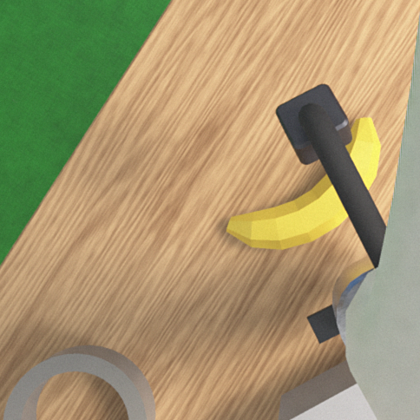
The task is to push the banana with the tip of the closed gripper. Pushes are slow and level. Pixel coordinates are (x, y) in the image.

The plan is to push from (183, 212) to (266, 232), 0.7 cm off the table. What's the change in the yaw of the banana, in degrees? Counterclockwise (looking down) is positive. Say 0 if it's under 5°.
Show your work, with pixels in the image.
In the image, it goes mostly right.
The center of mass is at (318, 199).
The push's line passes below the center of mass.
Pushing right, below the center of mass, turns it counterclockwise.
Answer: 13
